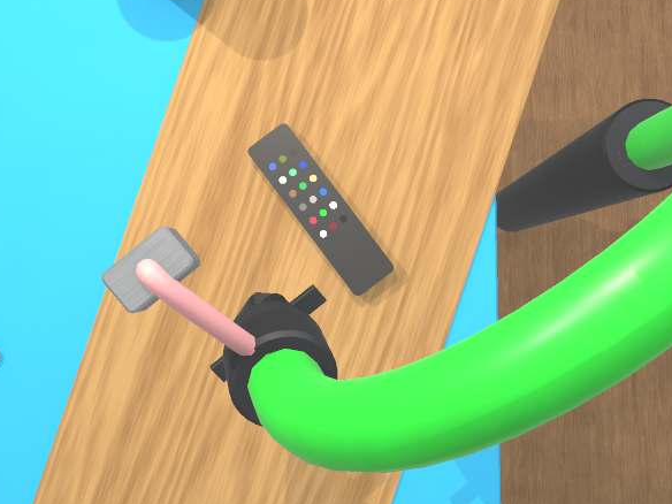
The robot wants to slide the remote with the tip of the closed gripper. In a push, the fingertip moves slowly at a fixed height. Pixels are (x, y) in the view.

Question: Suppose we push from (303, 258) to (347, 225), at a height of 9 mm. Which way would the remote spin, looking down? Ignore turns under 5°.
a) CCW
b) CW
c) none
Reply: a
